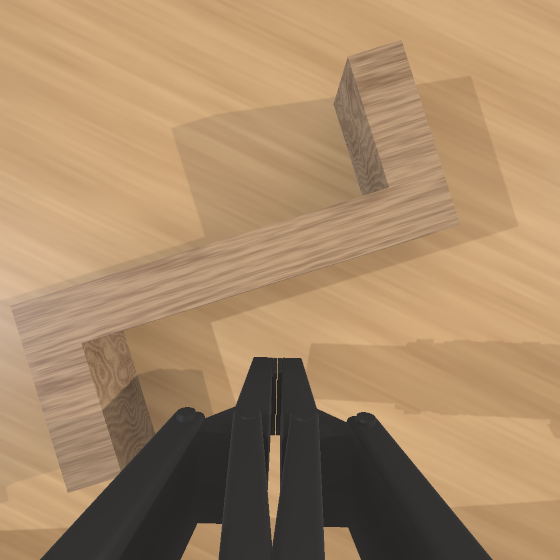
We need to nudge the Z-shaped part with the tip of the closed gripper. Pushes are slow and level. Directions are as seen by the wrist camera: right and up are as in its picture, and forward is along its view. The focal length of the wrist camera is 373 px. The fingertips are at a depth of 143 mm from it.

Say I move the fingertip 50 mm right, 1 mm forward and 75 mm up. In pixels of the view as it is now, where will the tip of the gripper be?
[407, 190]

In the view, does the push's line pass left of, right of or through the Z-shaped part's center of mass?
Right of it

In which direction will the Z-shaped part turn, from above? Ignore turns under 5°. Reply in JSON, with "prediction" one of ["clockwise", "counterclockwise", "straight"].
{"prediction": "counterclockwise"}
